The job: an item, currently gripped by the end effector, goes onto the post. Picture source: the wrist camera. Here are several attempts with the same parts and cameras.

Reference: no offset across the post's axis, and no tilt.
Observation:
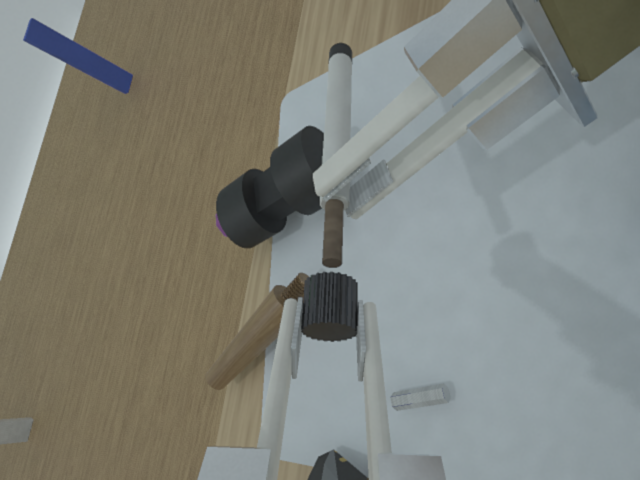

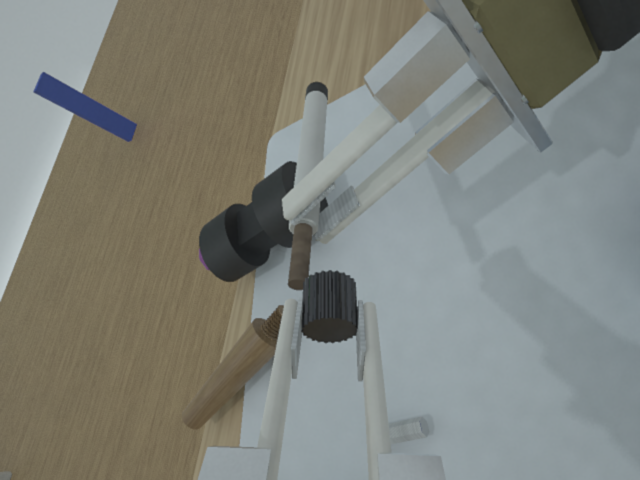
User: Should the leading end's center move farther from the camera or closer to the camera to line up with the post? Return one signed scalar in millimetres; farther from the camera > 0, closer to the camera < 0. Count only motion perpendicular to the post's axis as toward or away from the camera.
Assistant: +3.8
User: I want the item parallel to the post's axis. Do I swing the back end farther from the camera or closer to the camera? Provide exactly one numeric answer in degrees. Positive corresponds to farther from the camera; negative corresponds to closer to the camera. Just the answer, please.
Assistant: 0
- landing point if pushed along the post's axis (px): [329, 282]

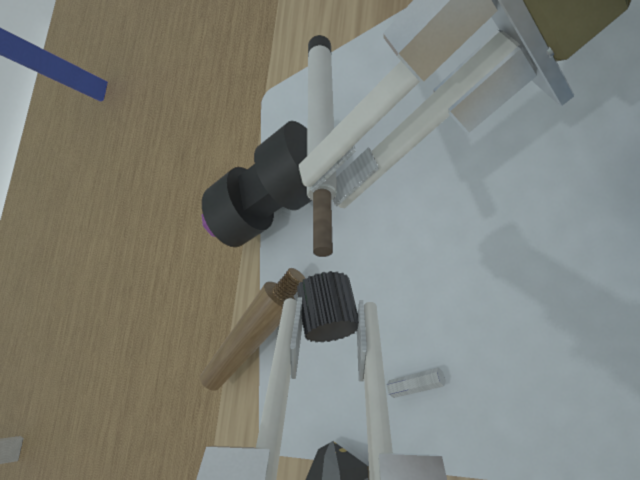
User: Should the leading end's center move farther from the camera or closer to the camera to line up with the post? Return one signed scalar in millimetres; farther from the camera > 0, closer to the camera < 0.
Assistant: -1.4
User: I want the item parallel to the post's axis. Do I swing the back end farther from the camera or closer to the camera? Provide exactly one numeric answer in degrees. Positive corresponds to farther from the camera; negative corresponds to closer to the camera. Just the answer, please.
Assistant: 0
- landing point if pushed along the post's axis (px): [322, 253]

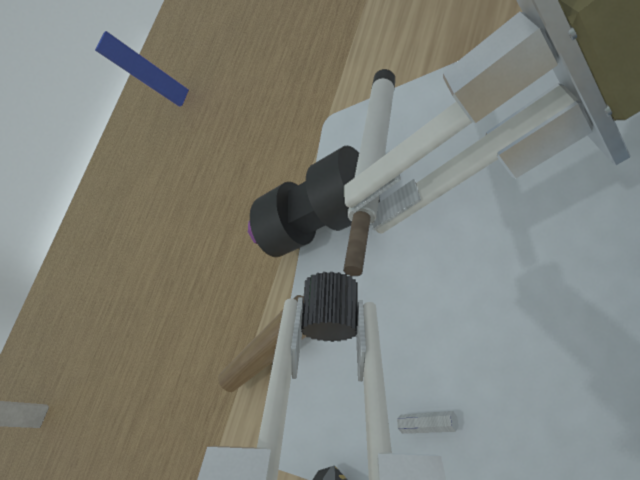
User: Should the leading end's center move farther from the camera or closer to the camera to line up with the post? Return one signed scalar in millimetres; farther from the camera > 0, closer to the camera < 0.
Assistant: +5.2
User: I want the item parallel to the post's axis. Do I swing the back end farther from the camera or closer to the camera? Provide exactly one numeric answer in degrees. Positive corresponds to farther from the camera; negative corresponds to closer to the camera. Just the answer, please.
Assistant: -3
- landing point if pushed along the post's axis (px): [335, 261]

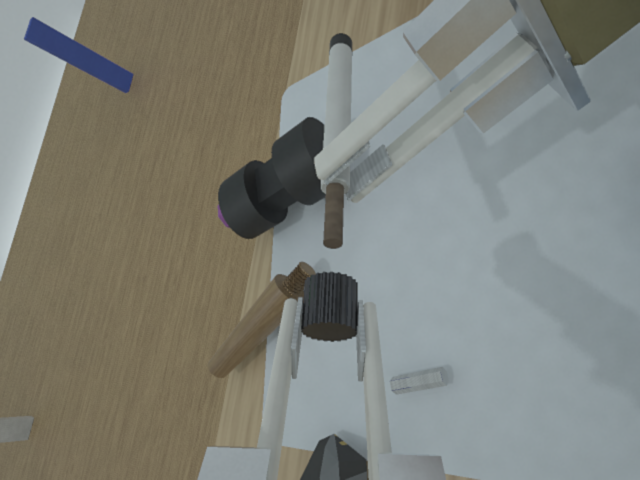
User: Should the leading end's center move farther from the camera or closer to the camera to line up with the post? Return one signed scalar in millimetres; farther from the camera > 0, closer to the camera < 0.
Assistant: 0.0
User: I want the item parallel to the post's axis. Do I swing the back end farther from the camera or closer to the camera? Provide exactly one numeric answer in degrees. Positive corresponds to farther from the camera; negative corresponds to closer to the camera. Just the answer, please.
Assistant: 0
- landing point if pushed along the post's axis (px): [332, 243]
